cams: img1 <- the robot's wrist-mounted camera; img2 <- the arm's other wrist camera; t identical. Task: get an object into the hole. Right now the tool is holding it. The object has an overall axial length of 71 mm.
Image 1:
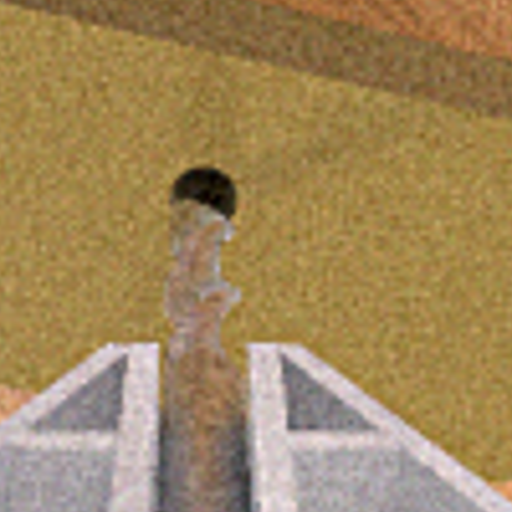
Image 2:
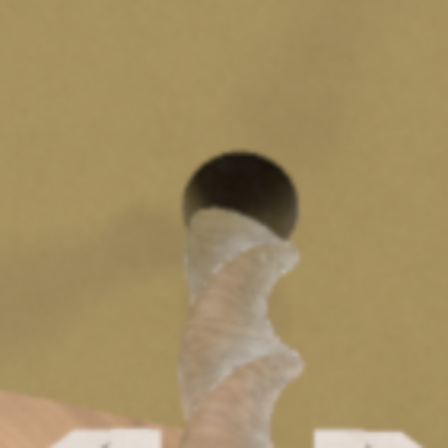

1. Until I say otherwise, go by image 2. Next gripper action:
It's lined up and straight, so guide it straight in.
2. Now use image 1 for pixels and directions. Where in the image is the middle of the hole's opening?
(203,198)
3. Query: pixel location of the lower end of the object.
(202,219)
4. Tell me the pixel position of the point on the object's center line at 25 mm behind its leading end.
(202,315)
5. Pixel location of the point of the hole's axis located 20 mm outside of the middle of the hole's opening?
(203,267)
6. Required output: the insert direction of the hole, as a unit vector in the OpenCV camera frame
[-0.01, -0.44, 0.90]
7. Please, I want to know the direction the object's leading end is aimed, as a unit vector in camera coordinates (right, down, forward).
[-0.01, -0.44, 0.90]
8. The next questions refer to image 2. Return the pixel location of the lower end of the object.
(242,241)
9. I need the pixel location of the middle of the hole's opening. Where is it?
(240,207)
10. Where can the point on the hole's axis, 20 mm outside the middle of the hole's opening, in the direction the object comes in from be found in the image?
(240,321)
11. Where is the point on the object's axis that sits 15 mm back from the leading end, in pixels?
(241,330)
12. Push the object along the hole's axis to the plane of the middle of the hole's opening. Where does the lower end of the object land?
(242,207)
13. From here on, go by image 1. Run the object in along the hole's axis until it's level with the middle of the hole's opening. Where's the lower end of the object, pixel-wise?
(202,199)
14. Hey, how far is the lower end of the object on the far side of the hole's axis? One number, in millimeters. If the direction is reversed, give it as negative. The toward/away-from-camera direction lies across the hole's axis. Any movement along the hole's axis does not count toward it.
0.0
